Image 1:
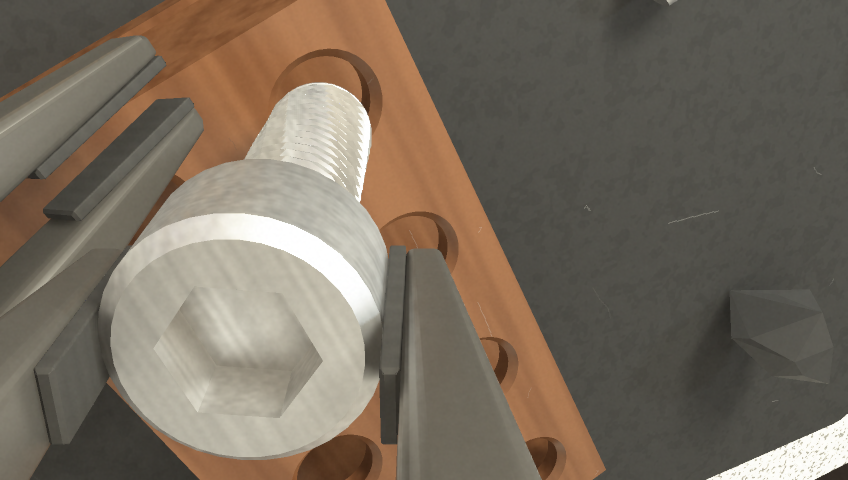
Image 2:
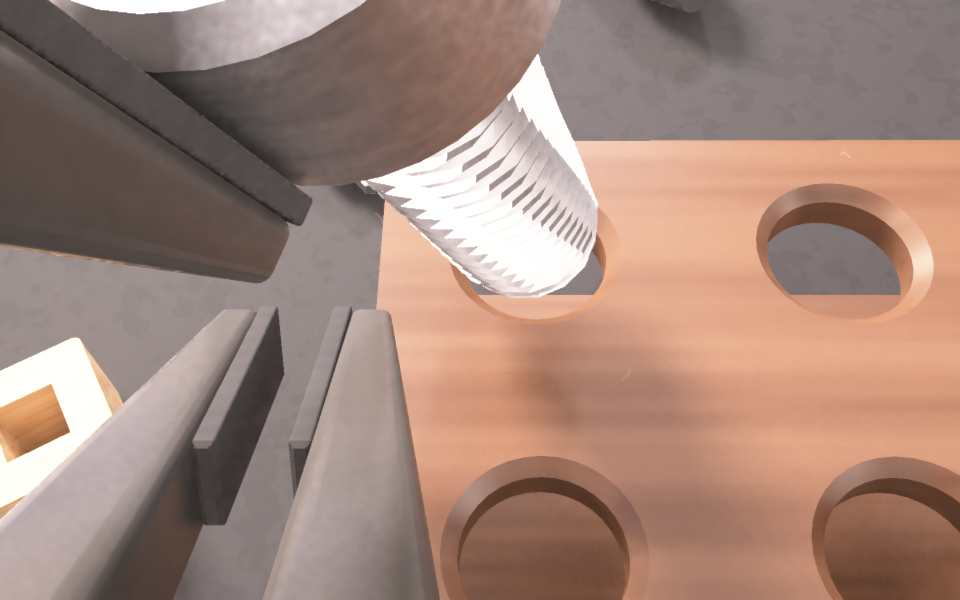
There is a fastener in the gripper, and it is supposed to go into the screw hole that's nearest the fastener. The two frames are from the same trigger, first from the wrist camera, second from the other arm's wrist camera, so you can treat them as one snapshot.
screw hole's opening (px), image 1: (326,108)
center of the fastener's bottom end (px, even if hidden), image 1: (321,130)
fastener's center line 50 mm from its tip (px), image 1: (282,235)
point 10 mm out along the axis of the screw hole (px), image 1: (342,123)
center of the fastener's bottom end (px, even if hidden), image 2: (524,226)
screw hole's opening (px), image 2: (535,250)
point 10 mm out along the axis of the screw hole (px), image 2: (538,207)
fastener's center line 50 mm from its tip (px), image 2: (402,52)
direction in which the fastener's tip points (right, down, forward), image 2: [0.24, 0.21, 0.95]
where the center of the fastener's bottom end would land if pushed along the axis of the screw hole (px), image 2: (522,276)
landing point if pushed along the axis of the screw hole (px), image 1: (304,112)

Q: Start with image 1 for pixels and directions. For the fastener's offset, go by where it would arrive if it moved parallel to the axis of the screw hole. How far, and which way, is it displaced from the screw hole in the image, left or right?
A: 4.8 mm left

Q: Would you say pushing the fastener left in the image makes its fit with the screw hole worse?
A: Yes

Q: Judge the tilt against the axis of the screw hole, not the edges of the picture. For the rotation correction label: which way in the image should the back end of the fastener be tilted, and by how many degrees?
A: Right, 24°

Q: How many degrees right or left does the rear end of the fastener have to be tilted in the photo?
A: 24° right.

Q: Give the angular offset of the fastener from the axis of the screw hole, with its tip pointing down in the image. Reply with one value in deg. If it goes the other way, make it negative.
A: +4

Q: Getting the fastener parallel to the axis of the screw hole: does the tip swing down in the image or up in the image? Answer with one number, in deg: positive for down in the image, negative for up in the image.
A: -4
